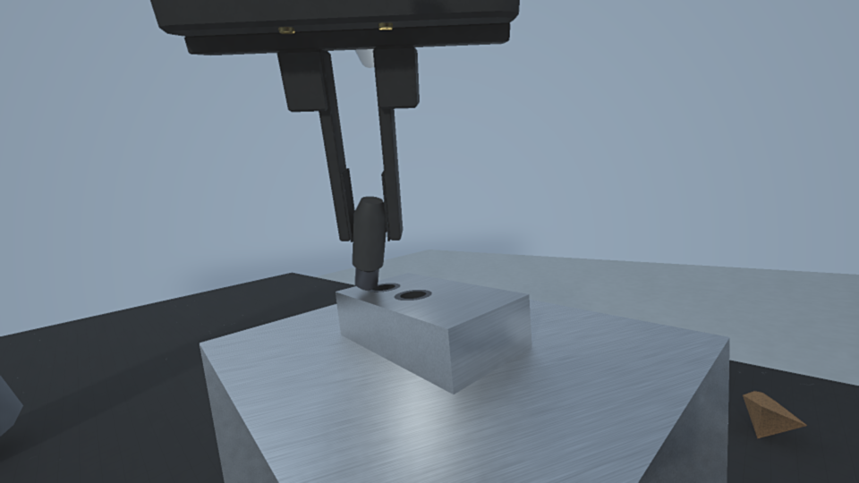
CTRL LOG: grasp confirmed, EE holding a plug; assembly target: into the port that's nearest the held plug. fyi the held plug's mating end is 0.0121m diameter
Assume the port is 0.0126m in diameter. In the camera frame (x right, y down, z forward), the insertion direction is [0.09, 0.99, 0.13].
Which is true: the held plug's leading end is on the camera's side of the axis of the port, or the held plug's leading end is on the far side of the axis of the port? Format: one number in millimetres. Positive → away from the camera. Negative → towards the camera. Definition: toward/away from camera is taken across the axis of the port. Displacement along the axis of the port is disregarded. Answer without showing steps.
0

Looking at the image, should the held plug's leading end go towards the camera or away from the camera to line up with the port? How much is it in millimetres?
0 mm

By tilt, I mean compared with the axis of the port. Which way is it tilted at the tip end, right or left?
left

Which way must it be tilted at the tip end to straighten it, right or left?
right

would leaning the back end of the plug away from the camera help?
yes

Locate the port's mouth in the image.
[383, 287]

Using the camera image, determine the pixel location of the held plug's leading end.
[366, 285]

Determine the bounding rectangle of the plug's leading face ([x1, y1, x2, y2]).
[358, 281, 374, 290]

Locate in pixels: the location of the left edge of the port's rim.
[371, 289]

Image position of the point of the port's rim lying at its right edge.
[395, 285]

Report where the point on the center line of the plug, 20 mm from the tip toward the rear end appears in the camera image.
[368, 252]

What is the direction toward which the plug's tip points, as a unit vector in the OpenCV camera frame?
[-0.13, 0.89, 0.43]

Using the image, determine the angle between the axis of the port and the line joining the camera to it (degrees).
76

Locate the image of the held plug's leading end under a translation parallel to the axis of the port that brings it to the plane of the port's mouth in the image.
[366, 289]

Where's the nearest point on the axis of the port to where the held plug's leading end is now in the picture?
[383, 283]
